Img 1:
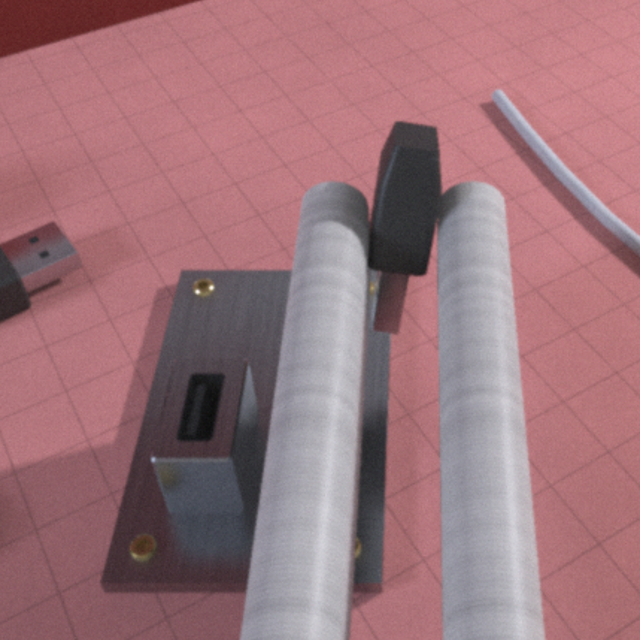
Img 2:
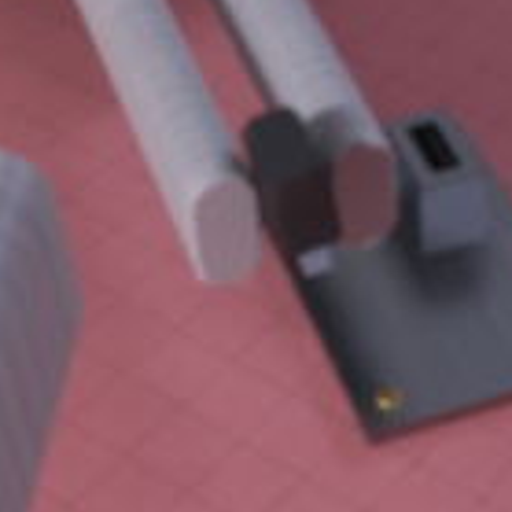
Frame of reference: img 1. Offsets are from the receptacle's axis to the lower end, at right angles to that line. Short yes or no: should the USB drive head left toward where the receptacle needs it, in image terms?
Yes
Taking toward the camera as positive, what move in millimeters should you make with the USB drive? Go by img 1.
11 mm
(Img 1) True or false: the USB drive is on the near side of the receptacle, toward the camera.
False
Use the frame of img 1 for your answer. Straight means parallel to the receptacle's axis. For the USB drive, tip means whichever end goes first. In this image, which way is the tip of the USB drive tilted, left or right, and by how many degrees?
Left, 13 degrees
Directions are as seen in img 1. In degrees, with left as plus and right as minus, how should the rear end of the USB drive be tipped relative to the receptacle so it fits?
+13°
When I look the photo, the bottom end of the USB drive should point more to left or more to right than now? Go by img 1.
right
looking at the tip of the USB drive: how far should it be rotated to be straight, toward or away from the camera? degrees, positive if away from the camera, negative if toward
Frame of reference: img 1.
+16°
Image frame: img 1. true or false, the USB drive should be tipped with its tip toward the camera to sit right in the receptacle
false
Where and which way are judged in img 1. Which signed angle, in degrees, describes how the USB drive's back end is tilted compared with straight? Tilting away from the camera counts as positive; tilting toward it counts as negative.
+16°
